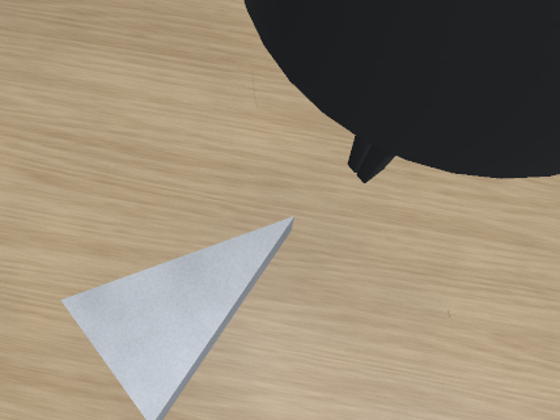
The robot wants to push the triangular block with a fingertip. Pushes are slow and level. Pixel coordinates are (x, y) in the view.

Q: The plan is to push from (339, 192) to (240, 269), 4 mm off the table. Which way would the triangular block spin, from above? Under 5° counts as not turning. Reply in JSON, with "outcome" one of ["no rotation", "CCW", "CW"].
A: {"outcome": "no rotation"}
